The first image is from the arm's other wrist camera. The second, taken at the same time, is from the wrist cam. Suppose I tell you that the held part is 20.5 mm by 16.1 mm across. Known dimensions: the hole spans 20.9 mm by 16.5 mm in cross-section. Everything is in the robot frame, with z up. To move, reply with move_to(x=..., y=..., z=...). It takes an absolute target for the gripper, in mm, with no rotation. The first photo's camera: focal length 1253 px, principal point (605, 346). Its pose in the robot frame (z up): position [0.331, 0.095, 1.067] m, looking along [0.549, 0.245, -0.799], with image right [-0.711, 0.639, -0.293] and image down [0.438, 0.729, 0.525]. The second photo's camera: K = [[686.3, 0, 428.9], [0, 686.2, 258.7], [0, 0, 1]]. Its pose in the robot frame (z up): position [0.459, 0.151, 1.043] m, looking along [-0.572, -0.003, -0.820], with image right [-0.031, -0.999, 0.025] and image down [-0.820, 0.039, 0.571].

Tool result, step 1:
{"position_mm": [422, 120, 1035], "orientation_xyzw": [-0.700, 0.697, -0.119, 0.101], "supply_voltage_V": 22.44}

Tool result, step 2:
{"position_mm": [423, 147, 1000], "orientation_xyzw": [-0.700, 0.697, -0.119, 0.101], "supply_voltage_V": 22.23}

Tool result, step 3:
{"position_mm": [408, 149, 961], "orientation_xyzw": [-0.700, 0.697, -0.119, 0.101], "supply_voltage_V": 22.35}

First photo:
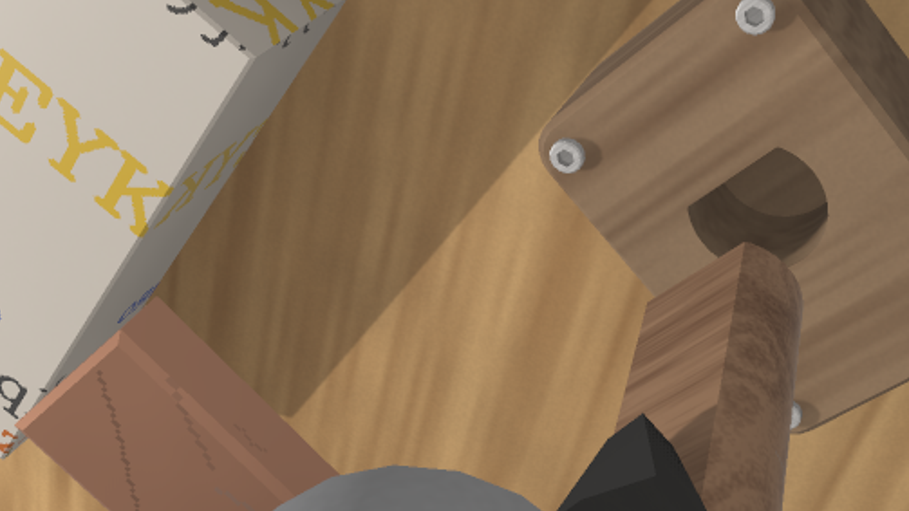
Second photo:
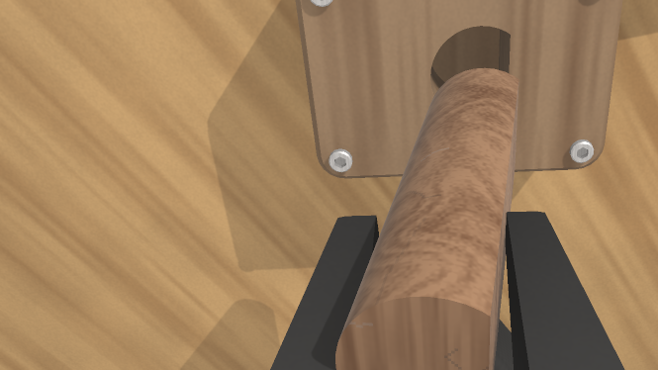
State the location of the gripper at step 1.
[422, 120, 1035]
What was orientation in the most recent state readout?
[-0.700, 0.697, -0.119, 0.101]
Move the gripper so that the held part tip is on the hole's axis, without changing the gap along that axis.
move_to(x=408, y=148, z=961)
